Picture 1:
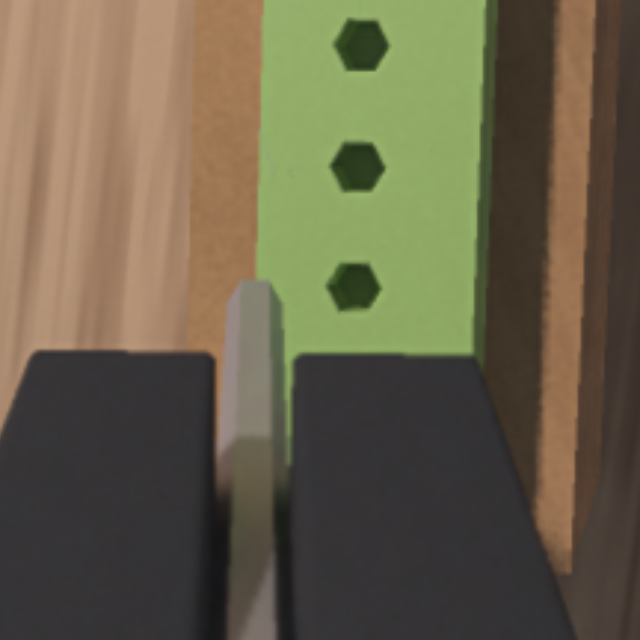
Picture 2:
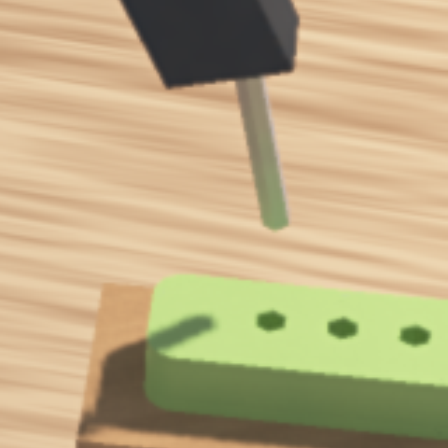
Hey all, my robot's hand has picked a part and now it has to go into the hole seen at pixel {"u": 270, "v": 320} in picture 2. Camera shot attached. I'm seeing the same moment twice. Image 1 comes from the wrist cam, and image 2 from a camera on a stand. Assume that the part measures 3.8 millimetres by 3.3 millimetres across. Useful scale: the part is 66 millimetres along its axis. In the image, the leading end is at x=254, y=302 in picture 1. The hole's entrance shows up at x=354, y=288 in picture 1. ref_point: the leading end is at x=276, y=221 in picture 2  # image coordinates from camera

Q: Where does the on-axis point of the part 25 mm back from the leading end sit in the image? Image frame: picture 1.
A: x=253, y=406
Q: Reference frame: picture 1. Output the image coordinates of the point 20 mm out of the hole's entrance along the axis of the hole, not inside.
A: x=304, y=312
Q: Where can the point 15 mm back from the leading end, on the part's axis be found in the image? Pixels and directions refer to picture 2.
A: x=262, y=145
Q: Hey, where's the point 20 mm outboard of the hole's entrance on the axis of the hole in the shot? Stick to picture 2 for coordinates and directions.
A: x=278, y=199
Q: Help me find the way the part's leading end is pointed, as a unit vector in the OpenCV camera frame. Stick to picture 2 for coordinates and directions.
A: [0.29, 0.65, 0.70]
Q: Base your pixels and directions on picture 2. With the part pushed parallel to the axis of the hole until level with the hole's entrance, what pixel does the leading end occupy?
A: x=271, y=295
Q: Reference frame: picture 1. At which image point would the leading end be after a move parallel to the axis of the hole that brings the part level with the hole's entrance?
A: x=289, y=288
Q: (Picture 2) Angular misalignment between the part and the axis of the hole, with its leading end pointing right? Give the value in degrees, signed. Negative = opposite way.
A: 9
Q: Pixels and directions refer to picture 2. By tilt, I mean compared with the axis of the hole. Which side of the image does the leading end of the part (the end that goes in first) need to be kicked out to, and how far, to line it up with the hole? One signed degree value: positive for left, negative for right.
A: 9°
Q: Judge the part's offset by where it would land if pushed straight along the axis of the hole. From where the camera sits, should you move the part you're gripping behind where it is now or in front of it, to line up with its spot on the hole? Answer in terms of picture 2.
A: In front
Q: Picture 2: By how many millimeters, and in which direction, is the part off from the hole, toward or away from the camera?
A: 4.9 mm away from the camera
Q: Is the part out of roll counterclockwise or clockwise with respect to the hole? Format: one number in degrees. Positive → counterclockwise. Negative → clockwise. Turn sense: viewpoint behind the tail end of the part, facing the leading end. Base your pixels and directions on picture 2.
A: 0
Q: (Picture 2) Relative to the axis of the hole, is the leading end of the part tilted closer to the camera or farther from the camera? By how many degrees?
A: 12° farther
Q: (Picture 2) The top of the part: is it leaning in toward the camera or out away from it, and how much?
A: In toward the camera, 12 degrees
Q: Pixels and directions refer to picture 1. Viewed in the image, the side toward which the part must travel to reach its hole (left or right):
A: Right
